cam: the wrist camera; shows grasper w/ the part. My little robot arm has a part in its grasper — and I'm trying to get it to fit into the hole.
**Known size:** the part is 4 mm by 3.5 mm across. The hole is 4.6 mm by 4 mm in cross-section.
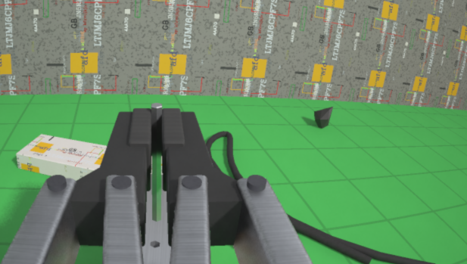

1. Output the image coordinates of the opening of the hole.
(155, 244)
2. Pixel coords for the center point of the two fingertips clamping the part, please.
(156, 130)
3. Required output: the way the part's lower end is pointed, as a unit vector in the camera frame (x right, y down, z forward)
[0.00, 0.87, 0.50]
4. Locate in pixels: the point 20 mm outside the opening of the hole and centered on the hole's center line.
(157, 205)
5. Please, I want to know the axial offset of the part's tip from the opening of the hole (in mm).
14 mm
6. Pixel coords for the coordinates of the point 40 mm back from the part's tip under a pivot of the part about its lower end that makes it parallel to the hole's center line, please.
(163, 125)
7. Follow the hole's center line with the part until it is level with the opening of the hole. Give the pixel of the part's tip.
(154, 244)
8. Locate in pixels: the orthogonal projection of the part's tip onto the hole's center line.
(156, 218)
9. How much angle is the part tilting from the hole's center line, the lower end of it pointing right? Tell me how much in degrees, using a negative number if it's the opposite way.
2.9
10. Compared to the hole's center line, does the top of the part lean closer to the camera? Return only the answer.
yes
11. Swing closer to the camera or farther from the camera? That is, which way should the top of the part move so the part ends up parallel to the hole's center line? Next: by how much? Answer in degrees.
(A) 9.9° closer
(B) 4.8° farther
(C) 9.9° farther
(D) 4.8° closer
B
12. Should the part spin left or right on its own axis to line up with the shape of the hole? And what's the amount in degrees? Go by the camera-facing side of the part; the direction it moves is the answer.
Can't tell exactly from this view: probably between 28.0° left and 9.0° right. I'd look again from closer, or from another side.
